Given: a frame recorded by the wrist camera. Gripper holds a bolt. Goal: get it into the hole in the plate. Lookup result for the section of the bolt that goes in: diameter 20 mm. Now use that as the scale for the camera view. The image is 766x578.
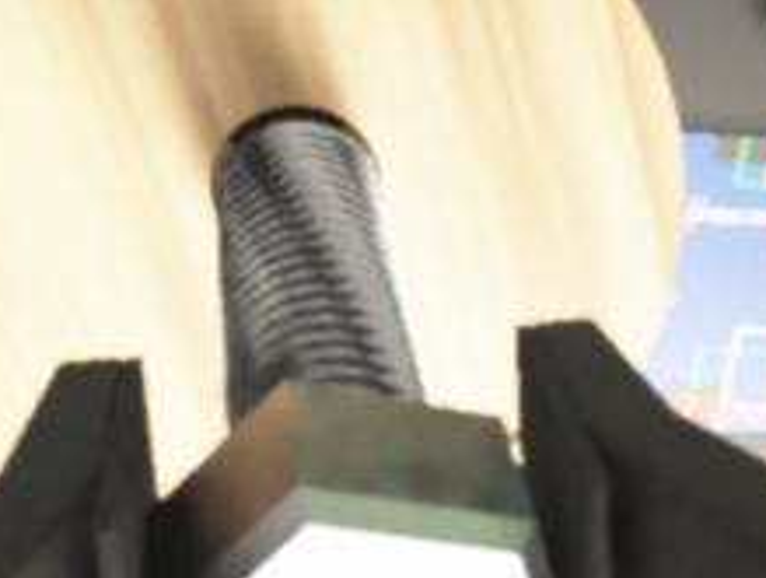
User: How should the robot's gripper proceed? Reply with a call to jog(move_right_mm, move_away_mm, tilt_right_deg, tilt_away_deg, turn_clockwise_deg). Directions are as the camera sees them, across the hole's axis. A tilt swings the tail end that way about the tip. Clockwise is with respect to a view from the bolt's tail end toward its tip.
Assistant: jog(0.0, -0.3, 1, 0, 0)
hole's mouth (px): (296, 185)
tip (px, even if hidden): (297, 194)
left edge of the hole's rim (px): (210, 199)
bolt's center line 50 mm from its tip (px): (329, 415)
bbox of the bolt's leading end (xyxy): [220, 123, 372, 261]
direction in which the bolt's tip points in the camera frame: [-0.18, -0.51, 0.84]
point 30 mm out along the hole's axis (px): (316, 304)
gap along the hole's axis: 0.17 cm
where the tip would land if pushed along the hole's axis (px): (296, 187)
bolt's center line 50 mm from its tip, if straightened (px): (335, 414)
